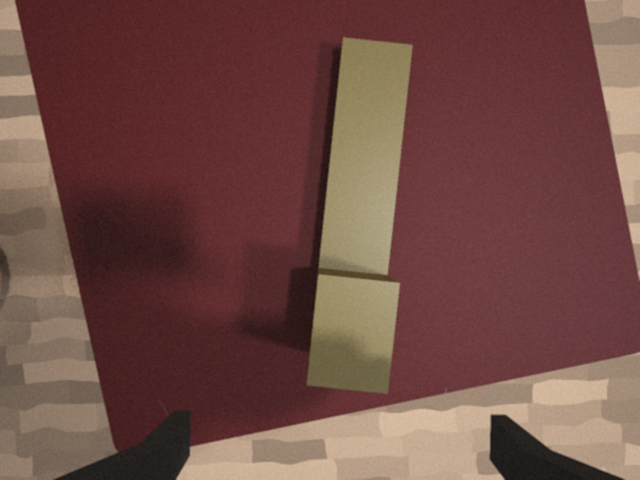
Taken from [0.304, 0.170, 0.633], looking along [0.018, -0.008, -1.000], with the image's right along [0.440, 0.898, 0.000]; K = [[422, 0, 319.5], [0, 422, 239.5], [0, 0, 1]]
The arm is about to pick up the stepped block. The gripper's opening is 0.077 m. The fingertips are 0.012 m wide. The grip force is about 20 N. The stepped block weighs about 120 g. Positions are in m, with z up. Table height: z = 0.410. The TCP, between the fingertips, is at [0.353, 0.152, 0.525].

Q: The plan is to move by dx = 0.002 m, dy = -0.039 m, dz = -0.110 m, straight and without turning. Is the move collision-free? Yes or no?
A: No

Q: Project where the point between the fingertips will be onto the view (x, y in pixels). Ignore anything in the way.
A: [262, 369]

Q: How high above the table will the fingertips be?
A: 0.006 m
